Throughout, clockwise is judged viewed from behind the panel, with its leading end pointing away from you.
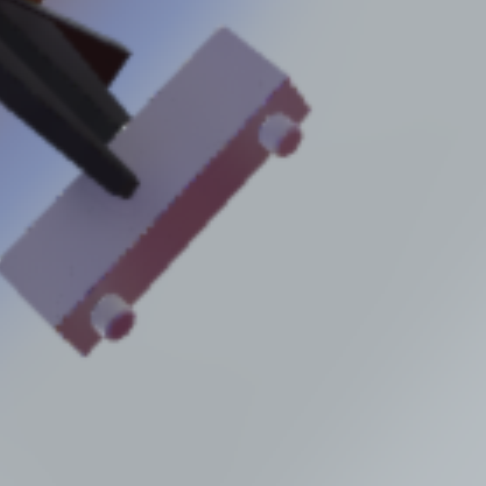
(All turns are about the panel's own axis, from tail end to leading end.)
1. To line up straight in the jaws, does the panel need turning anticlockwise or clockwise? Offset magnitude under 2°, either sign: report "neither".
Clockwise
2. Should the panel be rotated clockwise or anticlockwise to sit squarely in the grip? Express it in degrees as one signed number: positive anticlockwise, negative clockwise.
-17
